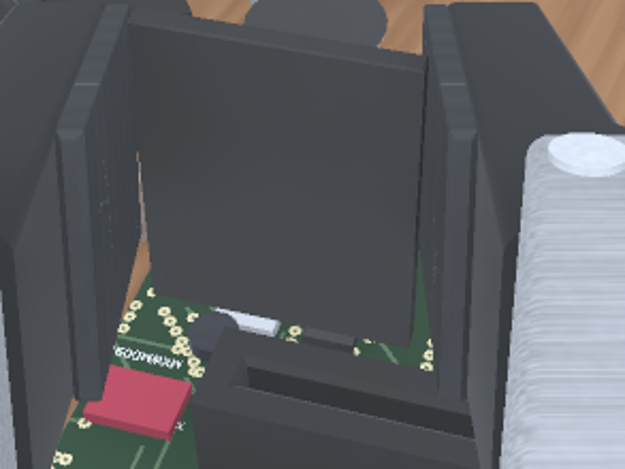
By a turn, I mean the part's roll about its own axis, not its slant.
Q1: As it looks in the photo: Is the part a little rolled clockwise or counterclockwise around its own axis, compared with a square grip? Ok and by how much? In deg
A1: 15 degrees clockwise
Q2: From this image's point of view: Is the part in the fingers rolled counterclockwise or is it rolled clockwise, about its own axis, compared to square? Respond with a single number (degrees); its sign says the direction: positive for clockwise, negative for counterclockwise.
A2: 15
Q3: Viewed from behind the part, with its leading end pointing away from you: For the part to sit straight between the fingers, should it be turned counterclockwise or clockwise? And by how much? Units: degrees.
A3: 15 degrees counterclockwise
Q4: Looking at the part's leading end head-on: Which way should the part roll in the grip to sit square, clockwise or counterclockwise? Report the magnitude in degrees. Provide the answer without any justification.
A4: 15 degrees clockwise
